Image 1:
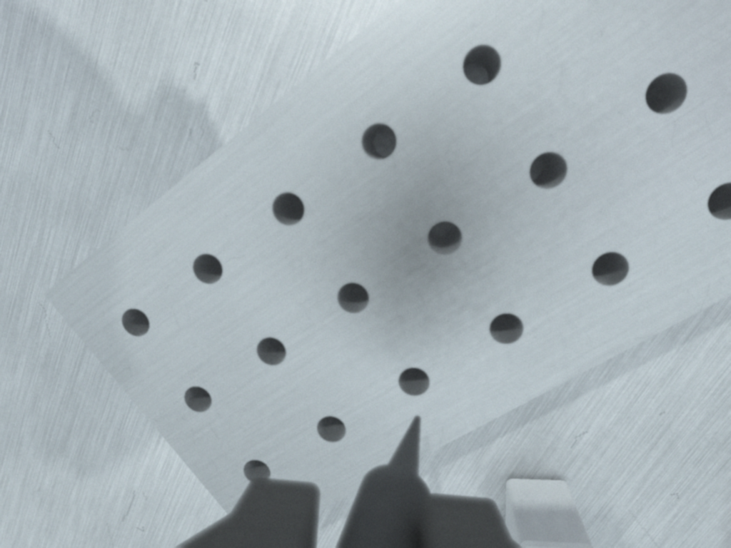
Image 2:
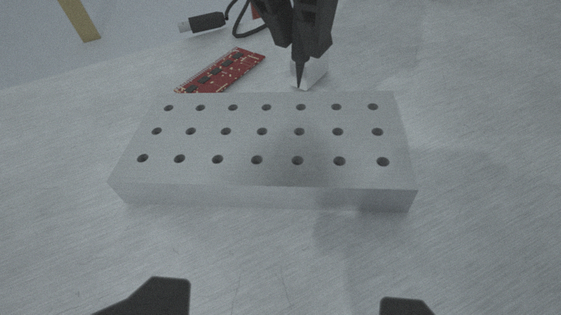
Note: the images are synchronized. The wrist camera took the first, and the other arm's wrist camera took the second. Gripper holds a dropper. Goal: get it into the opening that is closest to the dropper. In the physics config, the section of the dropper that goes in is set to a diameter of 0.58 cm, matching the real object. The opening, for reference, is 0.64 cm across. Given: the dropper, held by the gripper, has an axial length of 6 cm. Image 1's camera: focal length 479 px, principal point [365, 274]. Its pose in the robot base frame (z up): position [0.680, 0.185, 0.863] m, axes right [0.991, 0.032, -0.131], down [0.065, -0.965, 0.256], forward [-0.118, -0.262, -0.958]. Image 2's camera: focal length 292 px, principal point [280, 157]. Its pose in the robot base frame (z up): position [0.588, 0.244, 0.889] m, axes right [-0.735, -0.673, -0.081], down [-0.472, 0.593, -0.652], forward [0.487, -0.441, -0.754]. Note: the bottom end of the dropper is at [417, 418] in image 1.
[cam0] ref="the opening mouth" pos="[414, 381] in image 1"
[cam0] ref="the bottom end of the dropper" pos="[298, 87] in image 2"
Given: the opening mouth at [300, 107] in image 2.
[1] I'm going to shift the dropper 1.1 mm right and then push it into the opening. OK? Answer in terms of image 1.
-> Not yet. That move goes the wrong way. Tilt the dropper's tail end 7° right, pivoting on its tip. Move the dropper 1.1 mm left. Then push it straight in.
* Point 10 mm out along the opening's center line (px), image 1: [412, 407]
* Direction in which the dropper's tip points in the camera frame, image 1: [0.25, -0.24, 0.94]
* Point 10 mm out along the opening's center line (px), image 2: [300, 93]
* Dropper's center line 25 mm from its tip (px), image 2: [301, 48]
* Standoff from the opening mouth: 14.2 mm
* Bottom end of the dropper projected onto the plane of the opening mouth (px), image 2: [299, 106]
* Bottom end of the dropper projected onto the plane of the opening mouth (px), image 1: [419, 380]
